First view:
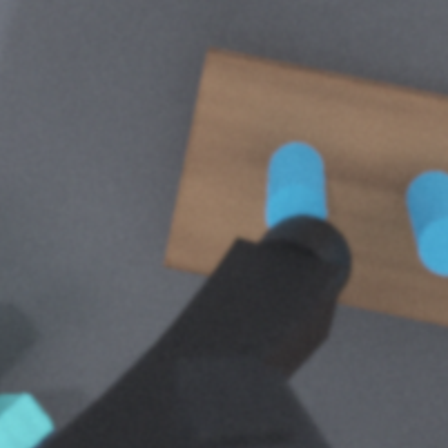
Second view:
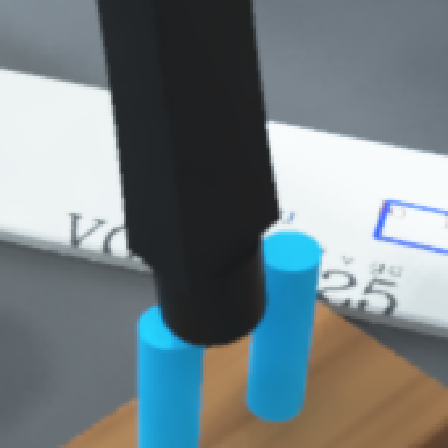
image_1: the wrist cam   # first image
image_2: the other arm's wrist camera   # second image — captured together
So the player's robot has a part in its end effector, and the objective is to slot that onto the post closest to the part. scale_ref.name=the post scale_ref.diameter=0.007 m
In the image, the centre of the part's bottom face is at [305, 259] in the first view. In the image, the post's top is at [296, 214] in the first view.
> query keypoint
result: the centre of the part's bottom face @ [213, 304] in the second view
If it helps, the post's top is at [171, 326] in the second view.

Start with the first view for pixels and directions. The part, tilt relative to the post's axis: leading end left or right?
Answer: Right
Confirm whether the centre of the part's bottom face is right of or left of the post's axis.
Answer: Right
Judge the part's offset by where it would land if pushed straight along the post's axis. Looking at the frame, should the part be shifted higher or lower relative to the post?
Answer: Higher
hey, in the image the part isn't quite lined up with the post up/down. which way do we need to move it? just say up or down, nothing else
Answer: up
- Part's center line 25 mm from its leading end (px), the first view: [250, 327]
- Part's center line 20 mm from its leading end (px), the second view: [196, 169]
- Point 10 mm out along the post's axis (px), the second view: [173, 251]
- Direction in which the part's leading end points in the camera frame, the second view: [0.11, 0.47, 0.88]
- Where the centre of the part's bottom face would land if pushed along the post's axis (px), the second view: [211, 336]
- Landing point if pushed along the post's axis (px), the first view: [305, 249]
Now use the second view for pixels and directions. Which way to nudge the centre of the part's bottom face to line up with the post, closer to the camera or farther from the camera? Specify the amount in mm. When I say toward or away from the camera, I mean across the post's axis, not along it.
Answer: 1.3 mm farther
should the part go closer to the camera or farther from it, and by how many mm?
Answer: farther from the camera, 1.3 mm
